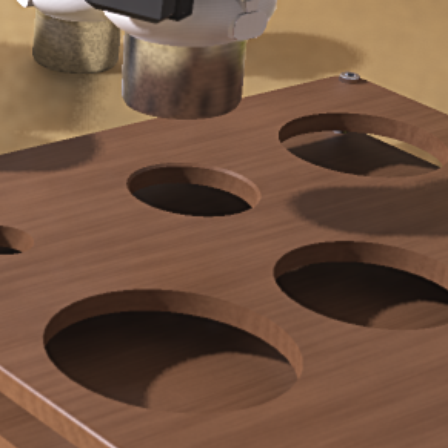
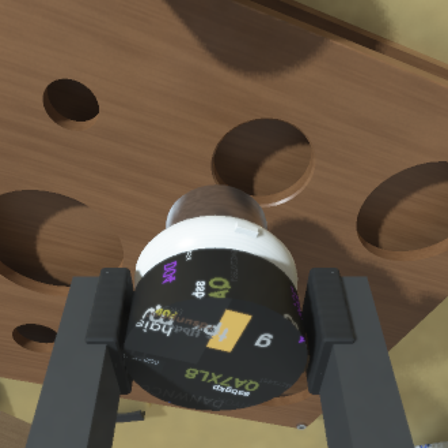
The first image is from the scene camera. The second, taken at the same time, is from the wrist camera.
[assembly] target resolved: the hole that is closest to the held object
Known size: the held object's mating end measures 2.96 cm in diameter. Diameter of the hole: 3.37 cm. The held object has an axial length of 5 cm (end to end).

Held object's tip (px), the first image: (180, 100)
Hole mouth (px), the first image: (193, 188)
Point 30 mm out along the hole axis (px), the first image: (208, 80)
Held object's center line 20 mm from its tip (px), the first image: (186, 21)
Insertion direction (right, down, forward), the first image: [-0.03, 0.84, 0.53]
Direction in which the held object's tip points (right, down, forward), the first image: [0.02, 0.86, 0.50]
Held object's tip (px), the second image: (216, 225)
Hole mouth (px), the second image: (263, 166)
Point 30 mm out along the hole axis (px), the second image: (269, 225)
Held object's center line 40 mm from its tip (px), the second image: (215, 328)
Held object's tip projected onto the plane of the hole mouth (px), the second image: (216, 168)
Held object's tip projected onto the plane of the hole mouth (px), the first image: (167, 208)
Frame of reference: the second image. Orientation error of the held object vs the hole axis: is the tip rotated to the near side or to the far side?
Far side
